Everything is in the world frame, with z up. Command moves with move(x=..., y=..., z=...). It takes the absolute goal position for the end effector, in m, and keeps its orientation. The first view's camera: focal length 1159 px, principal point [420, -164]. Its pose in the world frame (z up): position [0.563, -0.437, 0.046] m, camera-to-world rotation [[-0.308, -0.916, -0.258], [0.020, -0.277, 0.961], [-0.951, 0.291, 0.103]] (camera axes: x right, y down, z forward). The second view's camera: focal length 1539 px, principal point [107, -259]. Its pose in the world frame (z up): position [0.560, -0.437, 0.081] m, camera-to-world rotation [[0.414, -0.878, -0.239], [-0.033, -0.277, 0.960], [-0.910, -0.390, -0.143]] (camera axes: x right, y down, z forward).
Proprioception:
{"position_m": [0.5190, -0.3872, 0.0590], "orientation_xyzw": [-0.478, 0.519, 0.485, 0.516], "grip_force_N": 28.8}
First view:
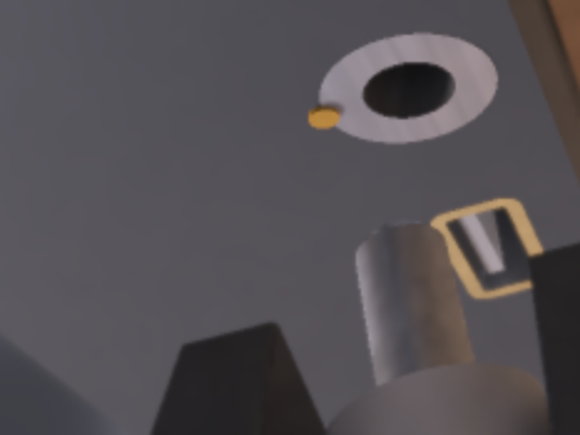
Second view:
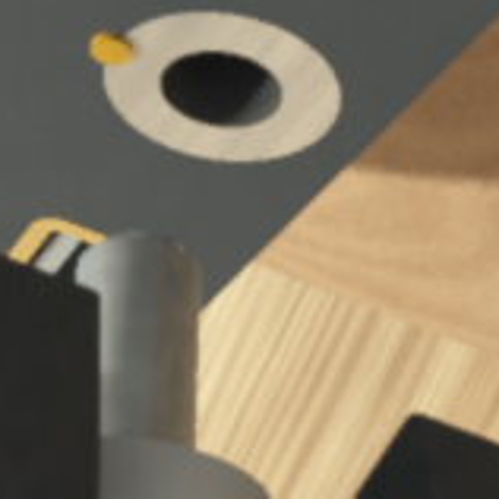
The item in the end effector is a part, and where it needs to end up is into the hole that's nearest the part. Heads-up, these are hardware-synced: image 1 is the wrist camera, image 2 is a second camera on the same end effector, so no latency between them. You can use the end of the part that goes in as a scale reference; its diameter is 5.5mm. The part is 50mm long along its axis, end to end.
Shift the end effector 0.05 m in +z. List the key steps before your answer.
Now at [0.5190, -0.3872, 0.0590]
Move by [0.0000, 0.0000, 0.0500]
x: 0.5190 + 0.0000 = 0.5190
y: -0.3872 + 0.0000 = -0.3872
z: 0.0590 + 0.0500 = 0.1090
=> move(x=0.5190, y=-0.3872, z=0.1090)
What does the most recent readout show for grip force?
28.8 N
